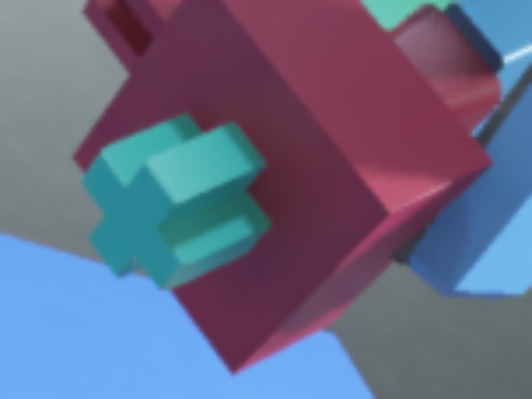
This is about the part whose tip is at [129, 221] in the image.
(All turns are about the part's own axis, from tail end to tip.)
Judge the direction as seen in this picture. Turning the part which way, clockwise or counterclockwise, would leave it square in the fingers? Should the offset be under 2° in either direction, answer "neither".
Counterclockwise
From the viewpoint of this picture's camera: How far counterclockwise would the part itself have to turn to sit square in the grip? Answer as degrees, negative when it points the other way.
15.8
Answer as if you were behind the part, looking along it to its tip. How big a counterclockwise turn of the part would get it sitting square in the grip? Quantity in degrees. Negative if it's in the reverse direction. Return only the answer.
-15.8
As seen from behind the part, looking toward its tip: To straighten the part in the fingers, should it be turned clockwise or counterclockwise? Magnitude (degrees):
15.8° clockwise
